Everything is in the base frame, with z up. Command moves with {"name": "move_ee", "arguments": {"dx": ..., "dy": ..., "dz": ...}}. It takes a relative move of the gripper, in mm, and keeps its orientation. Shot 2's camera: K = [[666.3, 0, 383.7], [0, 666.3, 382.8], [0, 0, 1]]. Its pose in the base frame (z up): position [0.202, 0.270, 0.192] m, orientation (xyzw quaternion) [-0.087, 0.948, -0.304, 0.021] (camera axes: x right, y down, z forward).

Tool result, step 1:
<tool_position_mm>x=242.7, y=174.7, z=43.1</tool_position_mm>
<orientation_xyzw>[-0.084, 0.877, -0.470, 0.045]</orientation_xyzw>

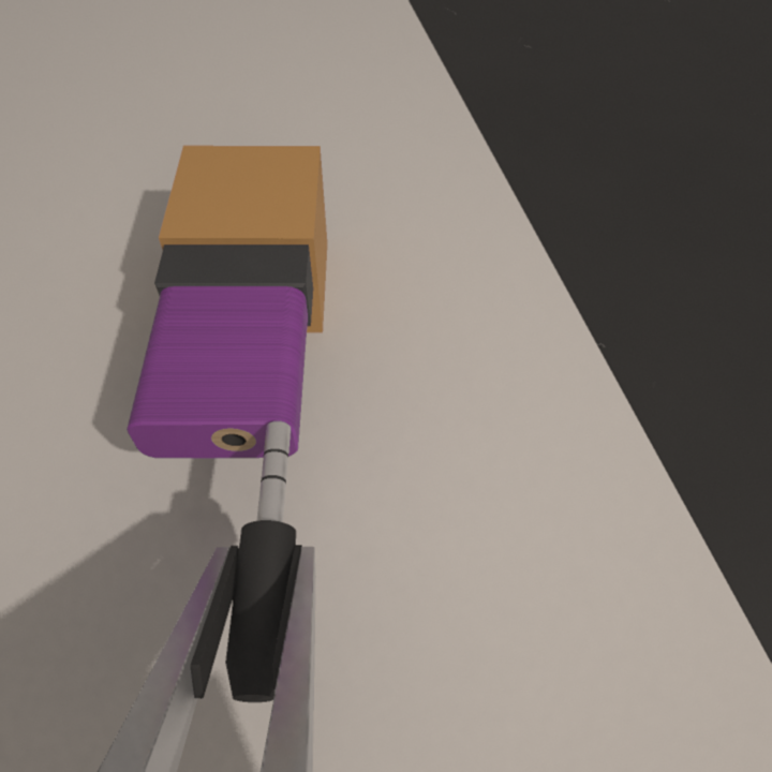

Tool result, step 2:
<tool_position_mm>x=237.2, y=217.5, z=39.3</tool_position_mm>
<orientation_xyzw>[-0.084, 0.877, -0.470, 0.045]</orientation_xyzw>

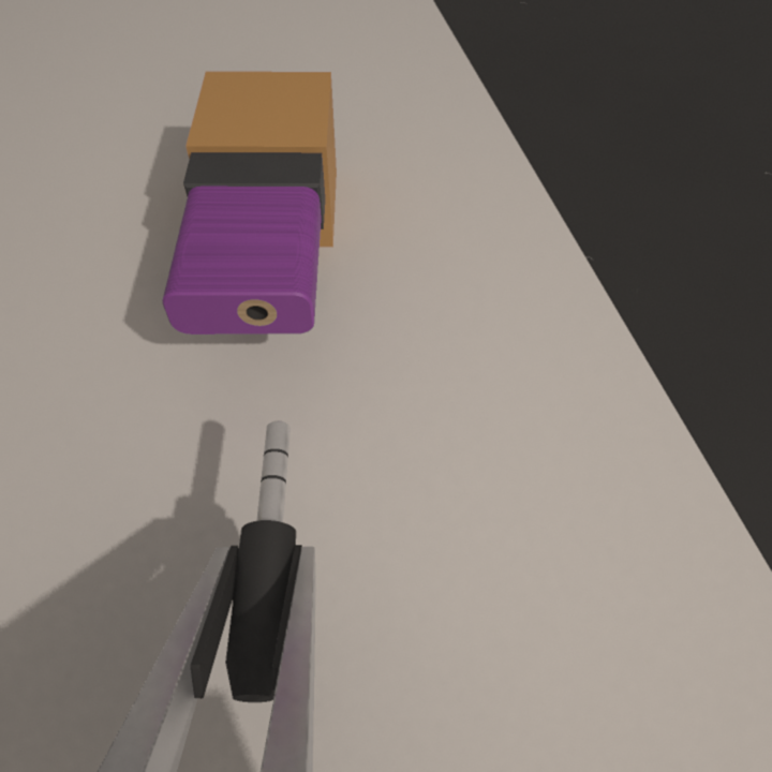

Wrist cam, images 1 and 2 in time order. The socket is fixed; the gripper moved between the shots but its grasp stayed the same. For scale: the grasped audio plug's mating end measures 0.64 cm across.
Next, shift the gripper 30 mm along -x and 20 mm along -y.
{"name": "move_ee", "arguments": {"dx": -30.0, "dy": -20.0, "dz": 0.0}}
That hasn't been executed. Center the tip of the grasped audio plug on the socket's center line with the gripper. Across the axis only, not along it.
{"name": "move_ee", "arguments": {"dx": 10.4, "dy": 2.0, "dz": -4.1}}
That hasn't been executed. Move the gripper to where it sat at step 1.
{"name": "move_ee", "arguments": {"dx": 5.5, "dy": -42.8, "dz": 3.8}}
